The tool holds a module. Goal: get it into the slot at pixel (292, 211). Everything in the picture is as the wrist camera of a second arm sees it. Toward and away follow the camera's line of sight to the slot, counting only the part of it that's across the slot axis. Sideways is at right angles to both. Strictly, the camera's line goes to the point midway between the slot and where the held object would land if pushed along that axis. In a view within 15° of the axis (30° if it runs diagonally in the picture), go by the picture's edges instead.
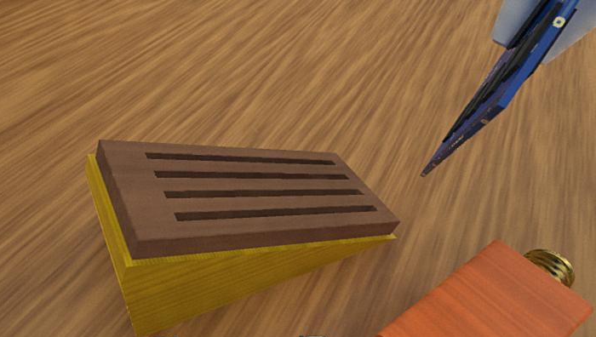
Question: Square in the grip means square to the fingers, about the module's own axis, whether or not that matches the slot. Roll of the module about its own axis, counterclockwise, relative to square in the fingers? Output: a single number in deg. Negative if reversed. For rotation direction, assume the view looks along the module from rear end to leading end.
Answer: 7

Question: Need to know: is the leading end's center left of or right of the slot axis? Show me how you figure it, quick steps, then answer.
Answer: Leading end at (447, 153), slot at (292, 211)
Gap along the axis ≈ 40.5 mm
Pushed straight in, it lands at (369, 252)
Its miss has a component of 87.6 px right
Scale that way ≈ 3.08 px/mm
Offset = 87.6 / 3.08 = 28.4 mm
Answer: right

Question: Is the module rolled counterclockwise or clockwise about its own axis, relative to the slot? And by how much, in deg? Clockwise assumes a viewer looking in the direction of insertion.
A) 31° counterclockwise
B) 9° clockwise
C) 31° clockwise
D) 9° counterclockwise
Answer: A

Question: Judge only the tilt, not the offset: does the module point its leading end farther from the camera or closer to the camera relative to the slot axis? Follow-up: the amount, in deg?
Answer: closer, 32°

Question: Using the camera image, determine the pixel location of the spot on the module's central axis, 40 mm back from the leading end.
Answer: (532, 29)

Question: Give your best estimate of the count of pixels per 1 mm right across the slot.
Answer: 3.0

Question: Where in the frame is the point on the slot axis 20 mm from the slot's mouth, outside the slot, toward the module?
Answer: (319, 164)
